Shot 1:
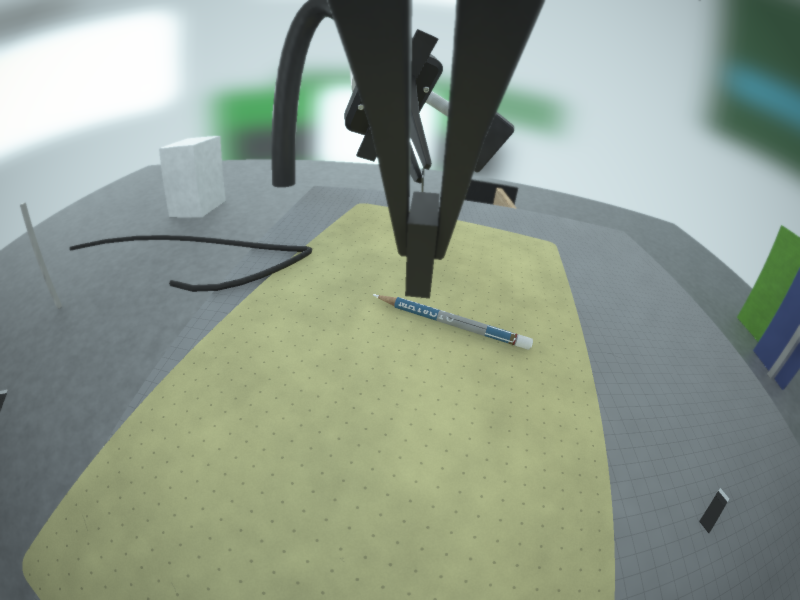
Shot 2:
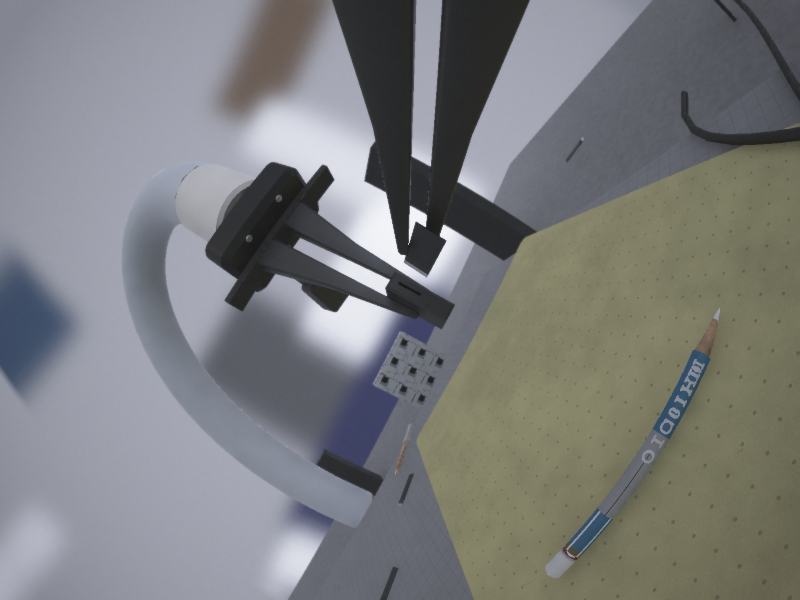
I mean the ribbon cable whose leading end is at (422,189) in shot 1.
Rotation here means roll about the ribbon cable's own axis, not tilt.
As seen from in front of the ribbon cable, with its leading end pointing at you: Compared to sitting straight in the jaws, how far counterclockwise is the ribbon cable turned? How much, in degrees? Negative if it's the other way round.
27
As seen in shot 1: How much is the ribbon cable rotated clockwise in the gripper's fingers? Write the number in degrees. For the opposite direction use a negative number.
-27
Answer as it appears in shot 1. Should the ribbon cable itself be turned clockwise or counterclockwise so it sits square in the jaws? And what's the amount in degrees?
clockwise, 27 degrees
